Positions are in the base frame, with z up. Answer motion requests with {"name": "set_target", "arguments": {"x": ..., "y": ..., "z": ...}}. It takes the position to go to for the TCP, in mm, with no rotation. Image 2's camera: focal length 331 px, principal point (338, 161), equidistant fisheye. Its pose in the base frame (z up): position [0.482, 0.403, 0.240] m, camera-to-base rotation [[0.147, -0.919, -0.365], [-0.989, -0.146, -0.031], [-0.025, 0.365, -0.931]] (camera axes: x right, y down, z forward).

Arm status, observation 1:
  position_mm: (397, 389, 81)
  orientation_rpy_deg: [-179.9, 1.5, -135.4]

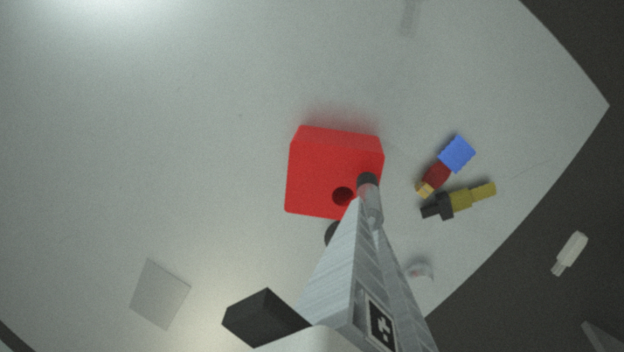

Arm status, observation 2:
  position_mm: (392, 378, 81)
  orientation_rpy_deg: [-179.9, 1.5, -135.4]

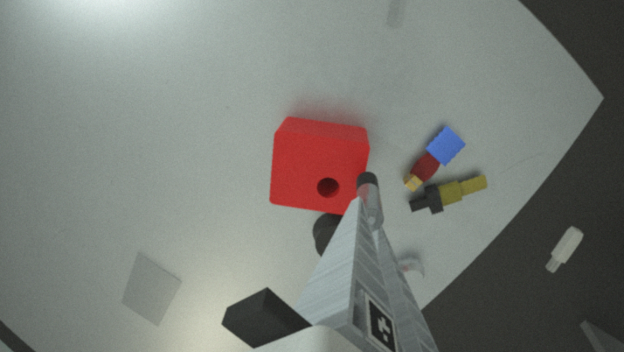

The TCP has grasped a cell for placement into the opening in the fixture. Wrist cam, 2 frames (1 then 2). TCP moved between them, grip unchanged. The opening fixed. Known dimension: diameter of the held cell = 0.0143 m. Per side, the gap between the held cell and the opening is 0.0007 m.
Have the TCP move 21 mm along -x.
{"name": "set_target", "arguments": {"x": 371, "y": 378, "z": 81}}
